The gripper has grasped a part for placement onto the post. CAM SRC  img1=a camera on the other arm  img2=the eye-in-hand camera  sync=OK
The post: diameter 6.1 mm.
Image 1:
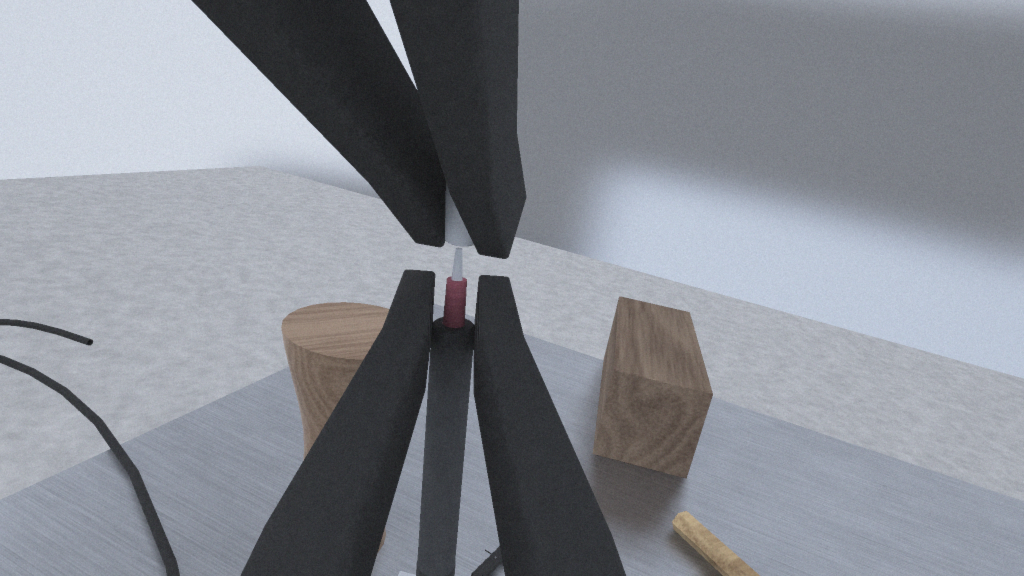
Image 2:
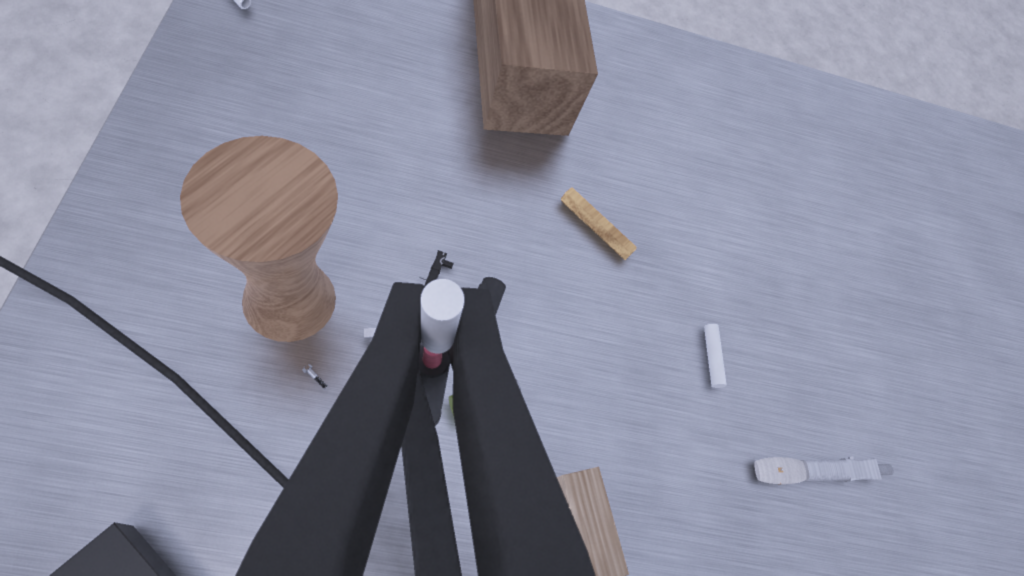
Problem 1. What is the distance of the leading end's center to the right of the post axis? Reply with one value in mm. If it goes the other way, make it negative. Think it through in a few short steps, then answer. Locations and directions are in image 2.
Leading end at [437, 337], post at [433, 338]
Gap along the axis ≈ 2.6 mm
Pushed straight on, it lands at [437, 340]
Its miss has a component of 3.7 px to the right
Scale that way ≈ 3.48 px/mm
Offset = 3.7 / 3.48 = 1.1 mm
So: 1.1
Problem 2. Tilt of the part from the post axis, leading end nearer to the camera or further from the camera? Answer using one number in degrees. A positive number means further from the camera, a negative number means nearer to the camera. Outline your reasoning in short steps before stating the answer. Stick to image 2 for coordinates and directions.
If it were straight, the part would be seen about 18° from end-on
It's seen about 12° from end-on
Its tail end leans 18 - 12 = 6° nearer to the camera, so its leading end points further from the camera
So: 6
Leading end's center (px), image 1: [462, 240]
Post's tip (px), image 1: [459, 248]
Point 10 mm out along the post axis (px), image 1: [461, 211]
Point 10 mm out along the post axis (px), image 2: [434, 326]
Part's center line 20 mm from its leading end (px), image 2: [439, 321]
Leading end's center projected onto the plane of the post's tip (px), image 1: [462, 249]
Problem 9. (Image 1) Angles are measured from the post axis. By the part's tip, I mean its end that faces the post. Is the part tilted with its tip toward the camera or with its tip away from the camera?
It's tilted 6° with its tip away from the camera.
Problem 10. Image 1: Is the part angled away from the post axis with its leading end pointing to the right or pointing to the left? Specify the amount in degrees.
2 degrees right
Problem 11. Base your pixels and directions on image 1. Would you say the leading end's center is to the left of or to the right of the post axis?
Right
